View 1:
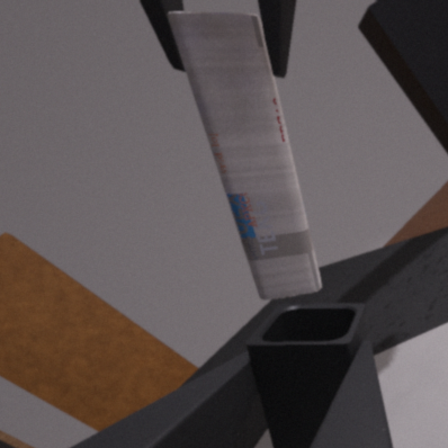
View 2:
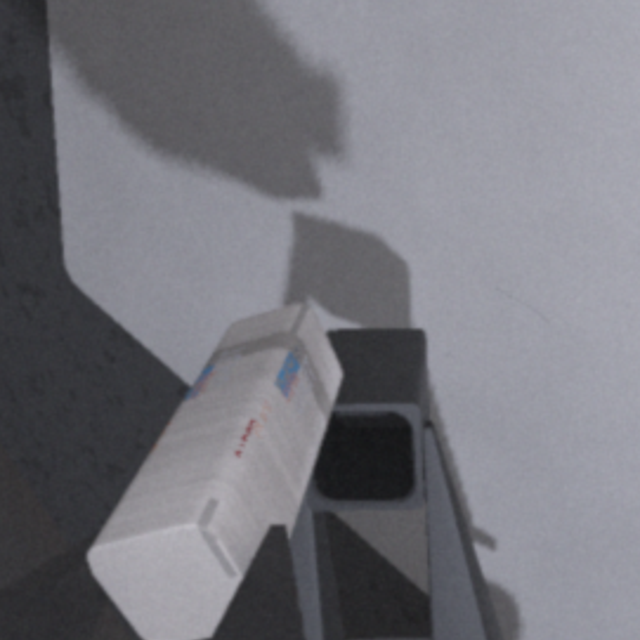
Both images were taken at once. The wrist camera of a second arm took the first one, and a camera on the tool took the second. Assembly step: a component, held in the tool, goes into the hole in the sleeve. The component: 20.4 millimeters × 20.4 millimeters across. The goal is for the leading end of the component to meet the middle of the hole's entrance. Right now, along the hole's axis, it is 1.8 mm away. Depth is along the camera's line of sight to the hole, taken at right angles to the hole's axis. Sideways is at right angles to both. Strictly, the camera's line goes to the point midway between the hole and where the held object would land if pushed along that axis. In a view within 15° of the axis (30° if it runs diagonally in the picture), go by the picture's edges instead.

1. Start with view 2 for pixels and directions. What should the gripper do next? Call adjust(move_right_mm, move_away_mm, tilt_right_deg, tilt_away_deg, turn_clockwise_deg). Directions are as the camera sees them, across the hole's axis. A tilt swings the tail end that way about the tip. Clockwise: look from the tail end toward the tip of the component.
adjust(23.1, 20.4, 1, -5, 17)
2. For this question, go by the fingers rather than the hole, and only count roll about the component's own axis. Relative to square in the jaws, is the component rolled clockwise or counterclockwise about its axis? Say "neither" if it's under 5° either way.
counterclockwise
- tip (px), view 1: (291, 284)
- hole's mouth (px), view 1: (311, 321)
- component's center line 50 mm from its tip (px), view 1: (248, 130)
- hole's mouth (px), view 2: (362, 459)
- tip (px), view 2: (286, 353)
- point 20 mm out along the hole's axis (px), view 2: (353, 503)
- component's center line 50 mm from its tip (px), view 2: (224, 485)
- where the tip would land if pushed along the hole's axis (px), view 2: (287, 350)
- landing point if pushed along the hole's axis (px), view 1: (292, 289)
